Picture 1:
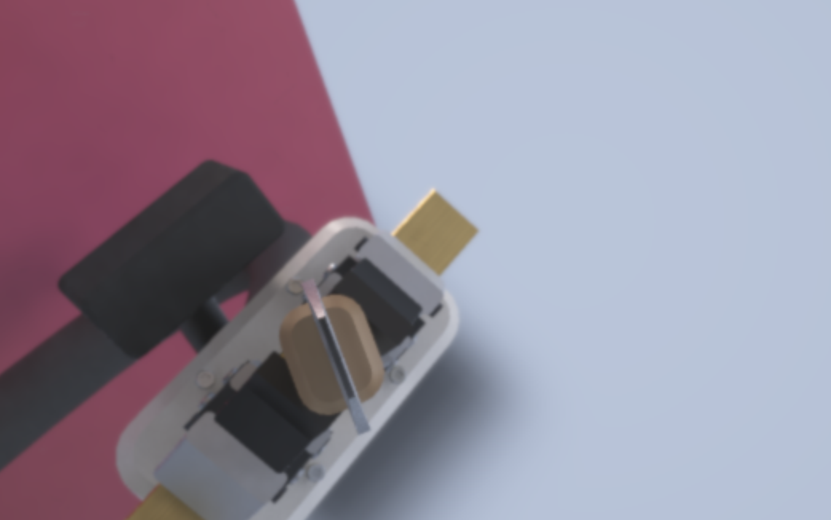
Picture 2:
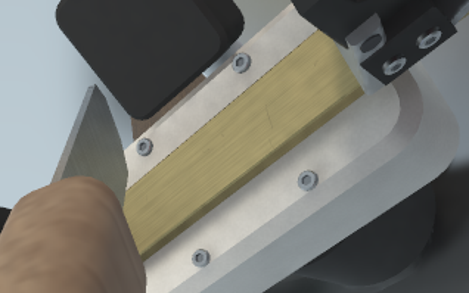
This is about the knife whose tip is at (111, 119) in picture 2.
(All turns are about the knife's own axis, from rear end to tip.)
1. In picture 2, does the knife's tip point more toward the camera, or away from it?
away
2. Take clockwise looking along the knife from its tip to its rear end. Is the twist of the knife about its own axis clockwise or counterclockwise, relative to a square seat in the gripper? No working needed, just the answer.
clockwise
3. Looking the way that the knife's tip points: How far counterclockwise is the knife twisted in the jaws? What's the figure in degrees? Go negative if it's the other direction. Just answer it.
28
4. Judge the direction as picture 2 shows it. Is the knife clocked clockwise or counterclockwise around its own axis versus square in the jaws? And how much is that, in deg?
counterclockwise, 28°
